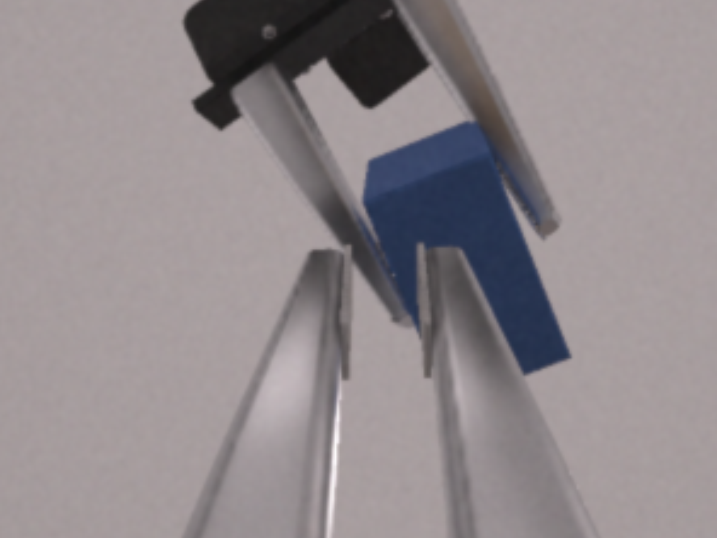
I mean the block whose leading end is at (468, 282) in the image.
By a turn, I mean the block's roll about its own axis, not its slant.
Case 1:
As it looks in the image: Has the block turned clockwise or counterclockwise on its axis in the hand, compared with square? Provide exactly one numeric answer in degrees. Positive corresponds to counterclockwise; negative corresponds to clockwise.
-13
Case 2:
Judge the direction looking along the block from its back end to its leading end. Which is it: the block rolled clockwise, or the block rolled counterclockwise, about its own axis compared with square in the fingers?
Counterclockwise
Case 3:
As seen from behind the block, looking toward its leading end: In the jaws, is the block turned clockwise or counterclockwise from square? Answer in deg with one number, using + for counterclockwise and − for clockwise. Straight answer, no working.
13
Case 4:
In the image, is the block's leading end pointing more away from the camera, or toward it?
Toward
